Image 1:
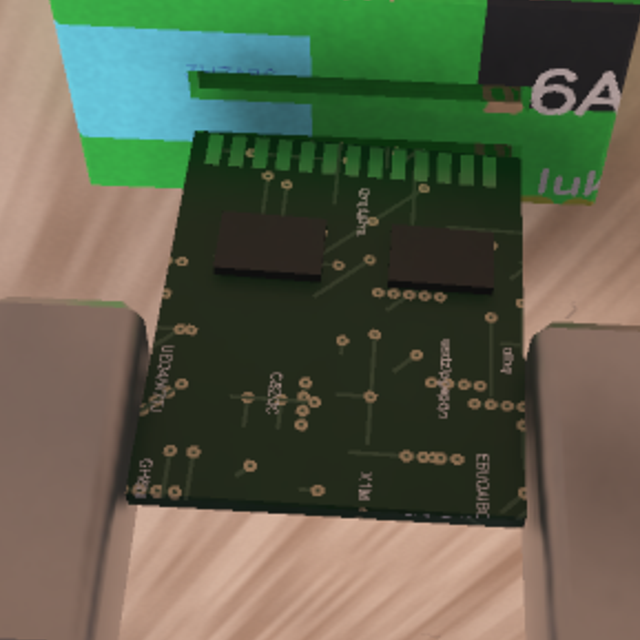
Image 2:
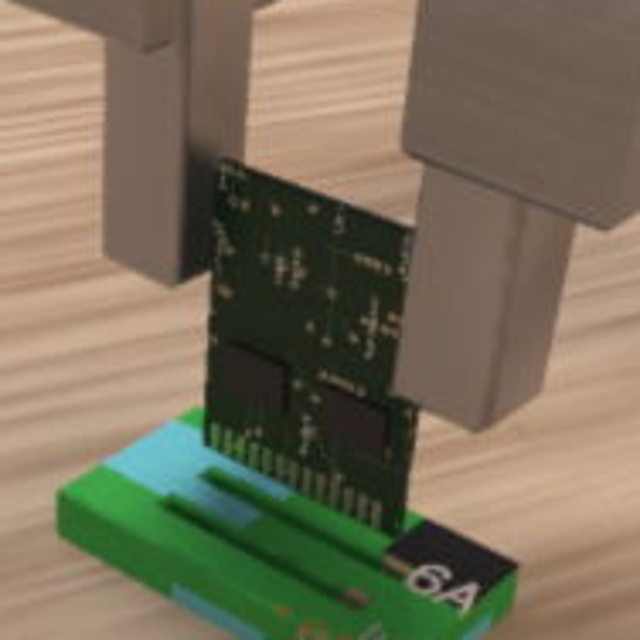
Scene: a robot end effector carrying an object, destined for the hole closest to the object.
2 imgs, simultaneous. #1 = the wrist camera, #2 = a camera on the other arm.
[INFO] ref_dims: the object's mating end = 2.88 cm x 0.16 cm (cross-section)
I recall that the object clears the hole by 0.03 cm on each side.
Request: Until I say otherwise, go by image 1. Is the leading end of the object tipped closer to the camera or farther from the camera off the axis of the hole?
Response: Farther
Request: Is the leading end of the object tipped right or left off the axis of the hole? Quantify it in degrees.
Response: Right, 2 degrees
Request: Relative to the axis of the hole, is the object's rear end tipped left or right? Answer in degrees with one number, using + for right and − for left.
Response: -2
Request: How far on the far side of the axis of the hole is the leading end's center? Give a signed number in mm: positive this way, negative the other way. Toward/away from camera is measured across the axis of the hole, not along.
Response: +1.4
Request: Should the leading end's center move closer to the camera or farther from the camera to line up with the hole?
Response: Closer
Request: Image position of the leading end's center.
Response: (359, 149)
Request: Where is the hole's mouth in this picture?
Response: (361, 92)
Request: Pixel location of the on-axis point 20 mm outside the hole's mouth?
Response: (353, 270)
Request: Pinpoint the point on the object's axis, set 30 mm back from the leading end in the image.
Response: (333, 437)
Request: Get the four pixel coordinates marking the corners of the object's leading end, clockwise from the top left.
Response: (194, 129), (521, 156), (518, 168), (195, 142)
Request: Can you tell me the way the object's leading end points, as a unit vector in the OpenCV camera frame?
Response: [0.01, -0.79, 0.61]
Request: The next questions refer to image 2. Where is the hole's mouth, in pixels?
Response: (302, 521)
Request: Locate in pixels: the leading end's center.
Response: (298, 489)
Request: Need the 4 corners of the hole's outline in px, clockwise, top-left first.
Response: (202, 476), (213, 469), (408, 569), (397, 577)
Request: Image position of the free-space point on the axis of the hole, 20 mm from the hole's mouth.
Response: (316, 379)
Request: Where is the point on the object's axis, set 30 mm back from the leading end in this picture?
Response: (320, 253)
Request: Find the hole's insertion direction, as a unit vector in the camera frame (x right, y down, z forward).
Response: [-0.05, 0.77, 0.64]
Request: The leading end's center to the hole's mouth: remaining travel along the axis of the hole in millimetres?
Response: 5.5 mm
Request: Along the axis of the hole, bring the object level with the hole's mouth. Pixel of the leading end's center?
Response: (295, 526)
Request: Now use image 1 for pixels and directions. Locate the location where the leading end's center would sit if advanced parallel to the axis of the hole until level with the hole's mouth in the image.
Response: (361, 103)
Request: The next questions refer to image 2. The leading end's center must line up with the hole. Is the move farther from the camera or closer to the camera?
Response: Farther
